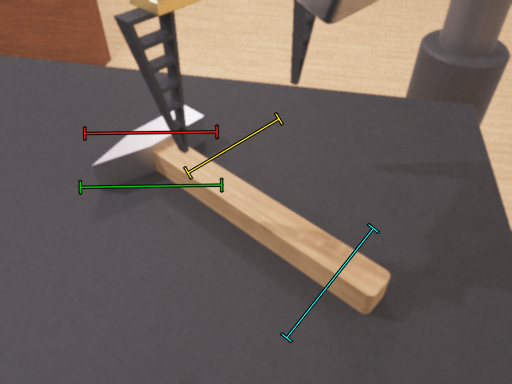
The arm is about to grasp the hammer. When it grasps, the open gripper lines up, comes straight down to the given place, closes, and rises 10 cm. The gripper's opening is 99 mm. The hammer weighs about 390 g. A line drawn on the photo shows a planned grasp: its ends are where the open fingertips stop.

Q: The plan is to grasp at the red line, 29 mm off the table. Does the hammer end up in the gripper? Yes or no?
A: No
